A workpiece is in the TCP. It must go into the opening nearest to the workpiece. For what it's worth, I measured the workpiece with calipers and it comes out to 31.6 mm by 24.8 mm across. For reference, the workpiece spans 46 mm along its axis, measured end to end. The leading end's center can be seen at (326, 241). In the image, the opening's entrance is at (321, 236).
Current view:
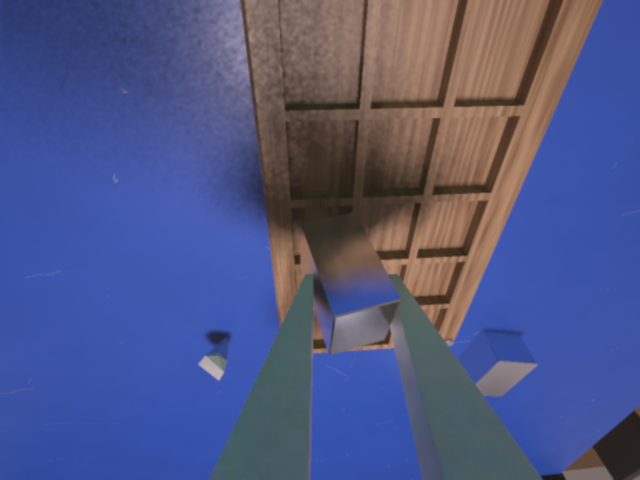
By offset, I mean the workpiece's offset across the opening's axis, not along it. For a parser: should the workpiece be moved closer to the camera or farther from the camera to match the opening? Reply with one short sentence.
It should be moved farther from the camera.
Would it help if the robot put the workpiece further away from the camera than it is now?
Yes
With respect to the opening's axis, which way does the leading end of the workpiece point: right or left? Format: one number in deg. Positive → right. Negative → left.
-11
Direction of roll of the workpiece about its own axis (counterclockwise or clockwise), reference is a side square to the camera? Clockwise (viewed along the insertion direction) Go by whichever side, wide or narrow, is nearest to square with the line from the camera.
Clockwise
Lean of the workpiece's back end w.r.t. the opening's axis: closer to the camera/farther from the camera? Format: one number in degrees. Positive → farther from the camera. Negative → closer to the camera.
11
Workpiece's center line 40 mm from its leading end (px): (357, 316)
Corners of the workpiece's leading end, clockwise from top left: (300, 222), (353, 212), (347, 256), (301, 266)
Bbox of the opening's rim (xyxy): [290, 205, 352, 264]
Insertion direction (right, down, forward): [-0.07, -0.63, 0.78]
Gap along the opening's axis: 8.8 mm
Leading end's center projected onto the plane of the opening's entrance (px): (324, 229)
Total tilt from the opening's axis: 16 degrees
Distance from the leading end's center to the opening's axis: 4.5 mm
